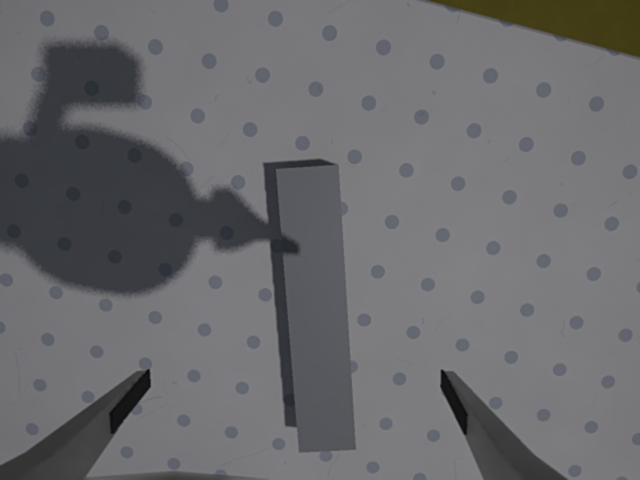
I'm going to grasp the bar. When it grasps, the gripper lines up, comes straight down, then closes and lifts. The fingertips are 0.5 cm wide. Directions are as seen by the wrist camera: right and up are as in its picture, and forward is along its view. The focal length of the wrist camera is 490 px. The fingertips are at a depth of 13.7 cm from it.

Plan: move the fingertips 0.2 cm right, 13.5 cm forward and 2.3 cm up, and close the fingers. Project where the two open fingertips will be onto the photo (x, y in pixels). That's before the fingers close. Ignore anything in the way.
(237, 267) and (383, 267)

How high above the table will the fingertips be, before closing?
2.1 cm

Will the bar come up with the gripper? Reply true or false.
true

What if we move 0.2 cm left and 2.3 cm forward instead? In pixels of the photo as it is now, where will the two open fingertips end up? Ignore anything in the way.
(168, 358) and (416, 358)
